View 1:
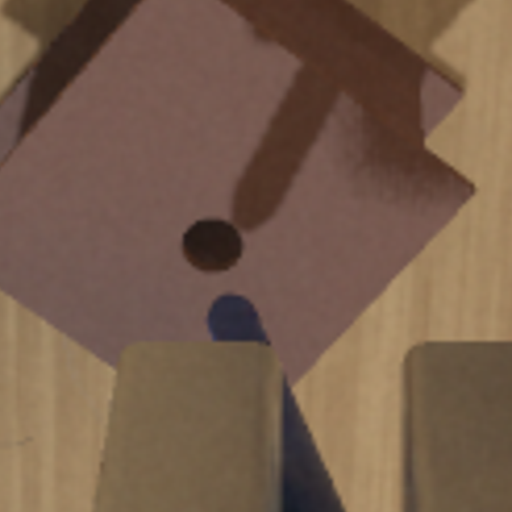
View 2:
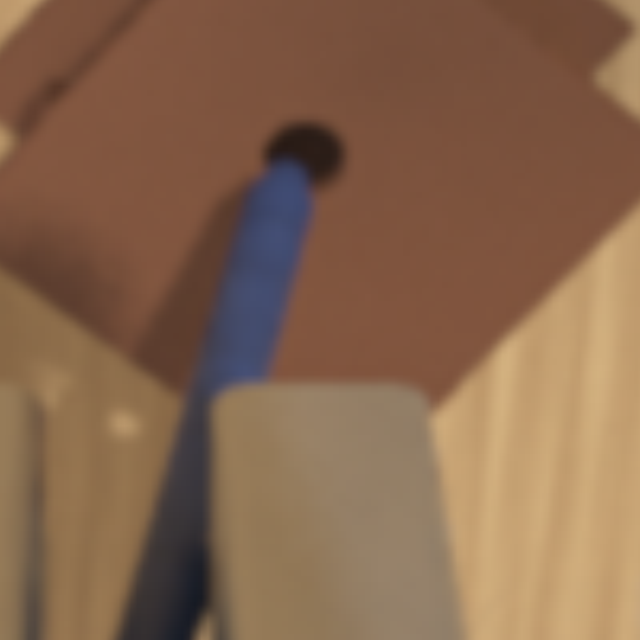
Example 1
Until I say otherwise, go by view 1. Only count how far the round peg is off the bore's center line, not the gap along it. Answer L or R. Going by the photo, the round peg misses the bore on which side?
R
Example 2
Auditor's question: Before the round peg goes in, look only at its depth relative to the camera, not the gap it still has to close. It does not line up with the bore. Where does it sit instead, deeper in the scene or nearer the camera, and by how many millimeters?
Deeper in the scene, 1.8 mm
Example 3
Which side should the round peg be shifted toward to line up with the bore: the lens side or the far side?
the lens side
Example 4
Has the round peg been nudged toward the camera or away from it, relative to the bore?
Away from it
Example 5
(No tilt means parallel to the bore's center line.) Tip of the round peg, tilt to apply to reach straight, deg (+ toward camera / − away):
9°
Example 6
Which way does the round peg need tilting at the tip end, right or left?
Right
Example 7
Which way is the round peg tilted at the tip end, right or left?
Left
